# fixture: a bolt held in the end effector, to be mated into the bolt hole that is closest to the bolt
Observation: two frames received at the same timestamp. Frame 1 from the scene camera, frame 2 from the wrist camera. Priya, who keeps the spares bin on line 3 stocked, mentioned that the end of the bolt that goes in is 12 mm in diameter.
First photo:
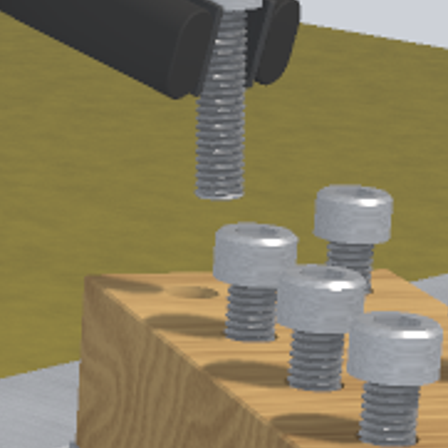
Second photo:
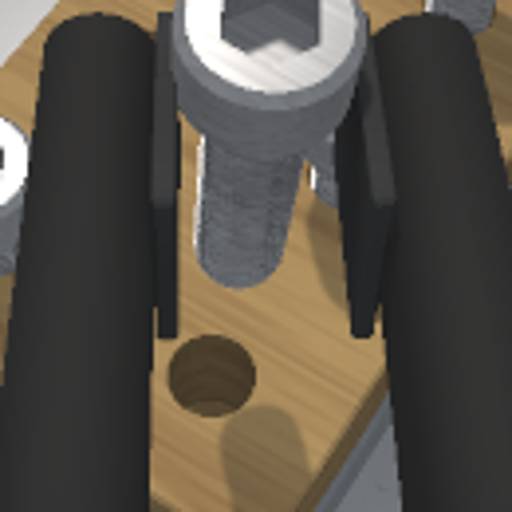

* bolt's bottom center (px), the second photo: (238, 249)
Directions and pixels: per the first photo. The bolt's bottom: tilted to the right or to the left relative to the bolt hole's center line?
right
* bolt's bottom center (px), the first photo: (219, 195)
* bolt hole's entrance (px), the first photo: (192, 292)
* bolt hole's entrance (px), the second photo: (211, 375)
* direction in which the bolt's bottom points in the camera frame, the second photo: [-0.03, 0.56, 0.82]
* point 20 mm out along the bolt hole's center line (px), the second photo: (213, 324)
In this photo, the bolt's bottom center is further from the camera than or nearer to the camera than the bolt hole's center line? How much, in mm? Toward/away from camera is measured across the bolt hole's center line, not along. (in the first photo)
nearer, 8 mm
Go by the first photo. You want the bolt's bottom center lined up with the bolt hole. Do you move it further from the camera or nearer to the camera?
further
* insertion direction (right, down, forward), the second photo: [0.00, 0.60, 0.80]
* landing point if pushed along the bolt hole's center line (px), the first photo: (212, 301)
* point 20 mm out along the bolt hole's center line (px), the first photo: (197, 210)
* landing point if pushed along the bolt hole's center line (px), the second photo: (233, 321)
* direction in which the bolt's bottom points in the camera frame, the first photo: [-0.01, 0.95, 0.30]
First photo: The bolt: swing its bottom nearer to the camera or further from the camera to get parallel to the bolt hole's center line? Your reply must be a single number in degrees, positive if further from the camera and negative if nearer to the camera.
0
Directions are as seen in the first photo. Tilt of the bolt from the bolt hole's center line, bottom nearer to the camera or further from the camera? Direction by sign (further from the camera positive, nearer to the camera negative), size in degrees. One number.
0
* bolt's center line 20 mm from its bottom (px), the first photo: (220, 110)
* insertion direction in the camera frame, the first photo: [-0.06, 0.95, 0.31]
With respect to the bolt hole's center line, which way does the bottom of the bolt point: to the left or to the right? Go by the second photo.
left
